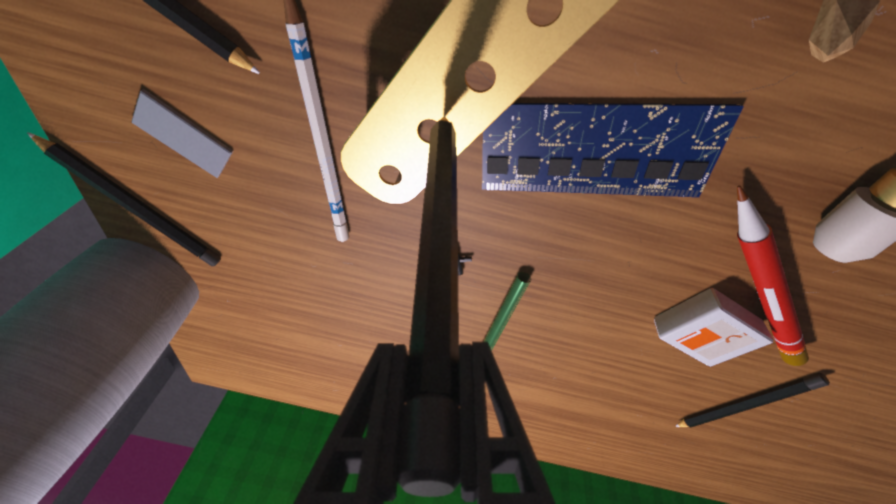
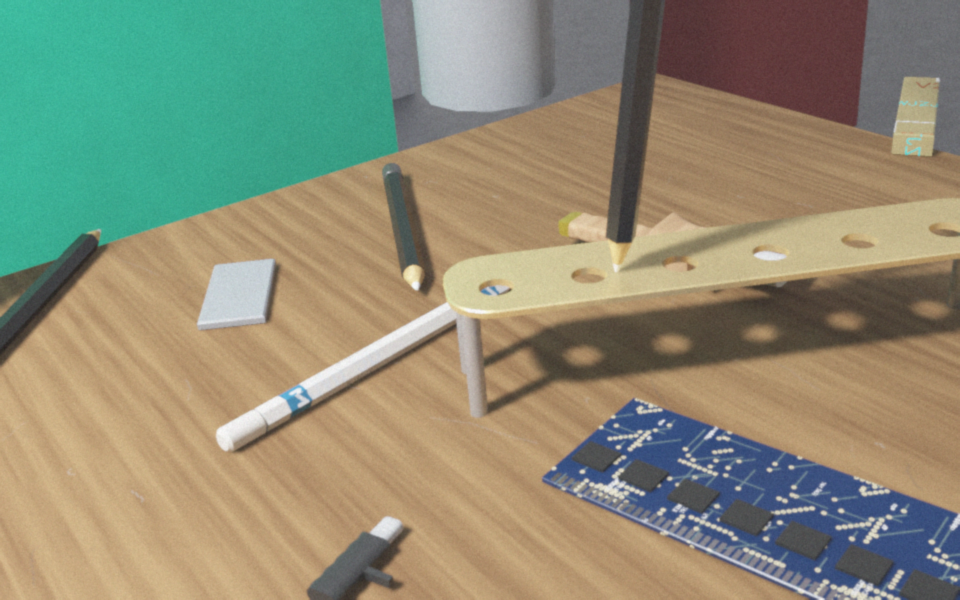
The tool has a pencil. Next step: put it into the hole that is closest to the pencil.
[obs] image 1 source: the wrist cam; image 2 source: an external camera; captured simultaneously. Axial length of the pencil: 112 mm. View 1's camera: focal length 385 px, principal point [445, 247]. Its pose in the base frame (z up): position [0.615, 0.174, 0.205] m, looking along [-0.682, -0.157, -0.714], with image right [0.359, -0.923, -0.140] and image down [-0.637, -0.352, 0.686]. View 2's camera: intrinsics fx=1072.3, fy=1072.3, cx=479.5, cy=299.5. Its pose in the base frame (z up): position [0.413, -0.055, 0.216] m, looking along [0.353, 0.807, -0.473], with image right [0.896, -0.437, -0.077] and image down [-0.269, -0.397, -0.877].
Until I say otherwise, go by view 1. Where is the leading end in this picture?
[444, 117]
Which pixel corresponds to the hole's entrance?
[430, 131]
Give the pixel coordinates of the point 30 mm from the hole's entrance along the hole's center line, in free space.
[413, 179]
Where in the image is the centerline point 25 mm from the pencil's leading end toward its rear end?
[442, 153]
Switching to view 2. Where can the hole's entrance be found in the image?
[588, 275]
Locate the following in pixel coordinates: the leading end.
[616, 271]
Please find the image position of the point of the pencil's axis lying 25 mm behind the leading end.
[626, 189]
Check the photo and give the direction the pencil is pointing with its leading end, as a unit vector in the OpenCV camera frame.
[-0.03, 0.85, 0.53]
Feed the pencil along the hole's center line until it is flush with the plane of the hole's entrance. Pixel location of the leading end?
[616, 271]
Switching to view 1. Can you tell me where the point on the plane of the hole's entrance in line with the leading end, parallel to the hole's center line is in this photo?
[444, 116]
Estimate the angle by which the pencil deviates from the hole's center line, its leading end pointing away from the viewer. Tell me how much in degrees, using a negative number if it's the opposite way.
4
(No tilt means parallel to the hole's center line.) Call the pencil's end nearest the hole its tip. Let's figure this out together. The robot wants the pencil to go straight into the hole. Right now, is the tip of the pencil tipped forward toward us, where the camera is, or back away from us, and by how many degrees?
Back away from us, 4 degrees.
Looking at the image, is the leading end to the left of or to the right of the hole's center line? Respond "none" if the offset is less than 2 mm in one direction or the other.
right
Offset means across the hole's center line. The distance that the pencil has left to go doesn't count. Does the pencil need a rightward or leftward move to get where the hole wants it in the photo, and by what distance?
Leftward, 2.9 mm
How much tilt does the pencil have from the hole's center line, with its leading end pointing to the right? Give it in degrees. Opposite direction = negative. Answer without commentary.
-6
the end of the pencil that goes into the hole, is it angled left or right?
left
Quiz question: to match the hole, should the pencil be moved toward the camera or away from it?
Away from it
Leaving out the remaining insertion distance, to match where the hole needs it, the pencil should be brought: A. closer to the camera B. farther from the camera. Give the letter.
B
